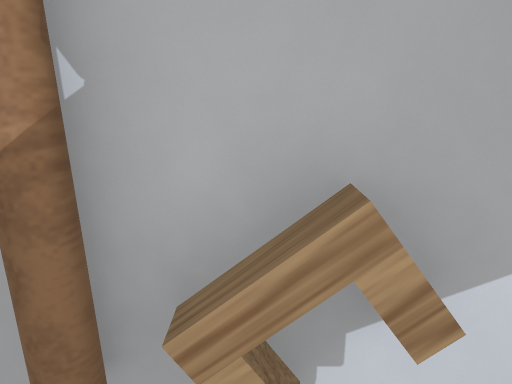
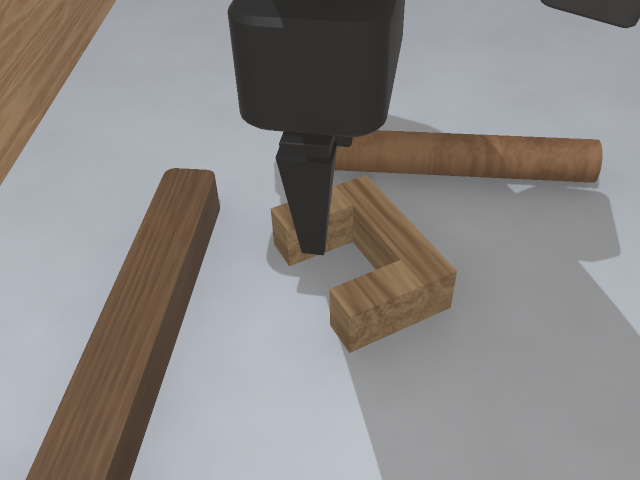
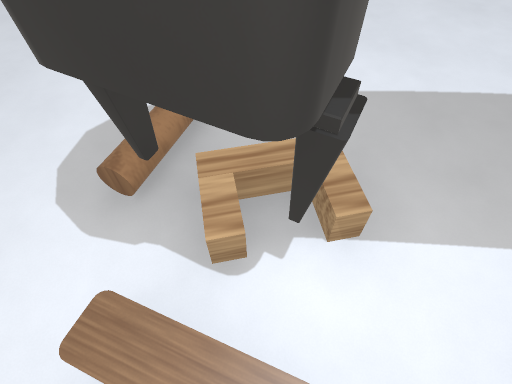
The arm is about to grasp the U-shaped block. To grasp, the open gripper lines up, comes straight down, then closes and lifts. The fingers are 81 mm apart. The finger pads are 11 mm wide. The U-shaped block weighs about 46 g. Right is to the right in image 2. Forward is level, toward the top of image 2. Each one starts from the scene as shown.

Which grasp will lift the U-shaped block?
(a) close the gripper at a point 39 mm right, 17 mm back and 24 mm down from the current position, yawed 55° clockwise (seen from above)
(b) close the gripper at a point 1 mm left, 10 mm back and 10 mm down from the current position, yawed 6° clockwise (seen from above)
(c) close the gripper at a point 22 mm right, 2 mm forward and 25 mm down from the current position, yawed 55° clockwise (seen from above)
(a)

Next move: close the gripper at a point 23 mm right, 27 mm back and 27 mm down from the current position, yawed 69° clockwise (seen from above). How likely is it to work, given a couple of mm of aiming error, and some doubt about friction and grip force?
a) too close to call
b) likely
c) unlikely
b

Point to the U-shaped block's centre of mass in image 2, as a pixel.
(367, 253)
